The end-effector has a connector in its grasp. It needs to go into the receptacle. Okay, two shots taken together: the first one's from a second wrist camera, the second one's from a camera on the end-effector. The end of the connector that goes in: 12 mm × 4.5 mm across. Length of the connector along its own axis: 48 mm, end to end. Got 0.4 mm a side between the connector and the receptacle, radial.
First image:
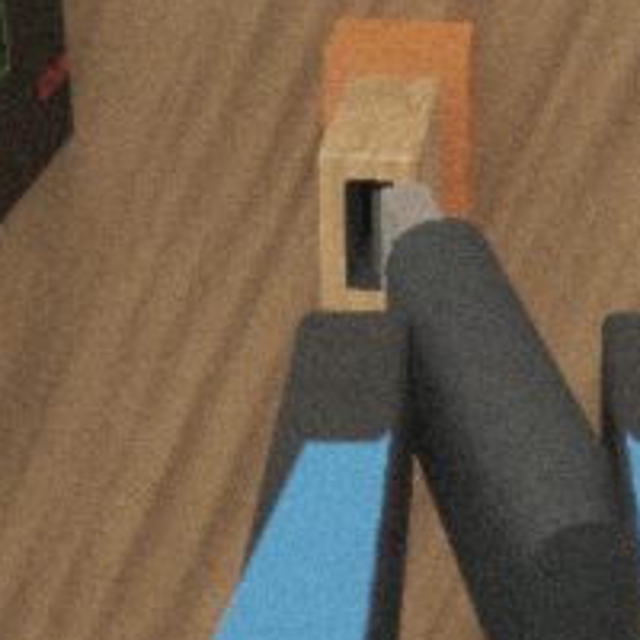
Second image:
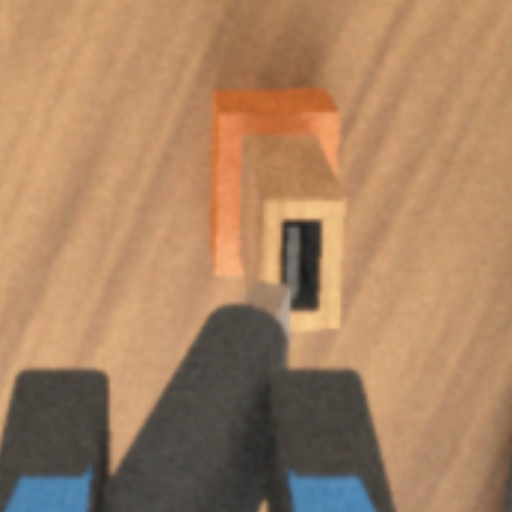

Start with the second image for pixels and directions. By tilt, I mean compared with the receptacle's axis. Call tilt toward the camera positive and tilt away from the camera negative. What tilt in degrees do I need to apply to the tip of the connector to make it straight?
+9°
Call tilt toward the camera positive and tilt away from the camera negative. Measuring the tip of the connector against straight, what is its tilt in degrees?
-9°
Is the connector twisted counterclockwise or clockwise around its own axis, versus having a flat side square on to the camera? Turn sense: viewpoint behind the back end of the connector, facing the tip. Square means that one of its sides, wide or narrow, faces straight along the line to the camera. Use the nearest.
counterclockwise
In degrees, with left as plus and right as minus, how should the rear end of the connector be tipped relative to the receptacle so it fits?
-20°
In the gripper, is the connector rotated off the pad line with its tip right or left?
right
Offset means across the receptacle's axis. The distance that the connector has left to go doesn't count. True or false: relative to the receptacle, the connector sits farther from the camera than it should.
True
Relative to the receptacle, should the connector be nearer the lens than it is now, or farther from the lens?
Nearer
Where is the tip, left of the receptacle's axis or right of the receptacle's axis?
left
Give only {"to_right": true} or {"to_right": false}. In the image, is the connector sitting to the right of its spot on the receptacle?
{"to_right": false}
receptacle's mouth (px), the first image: (369, 235)
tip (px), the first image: (403, 238)
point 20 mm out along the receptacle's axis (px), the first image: (335, 348)
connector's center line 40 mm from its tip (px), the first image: (537, 528)
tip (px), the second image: (271, 329)
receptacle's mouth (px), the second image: (300, 265)
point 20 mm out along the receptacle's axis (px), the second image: (330, 356)
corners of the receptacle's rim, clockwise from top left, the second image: (281, 218), (323, 218), (319, 311), (278, 312)
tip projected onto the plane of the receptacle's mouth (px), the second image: (263, 296)
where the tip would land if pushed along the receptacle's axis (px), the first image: (412, 201)
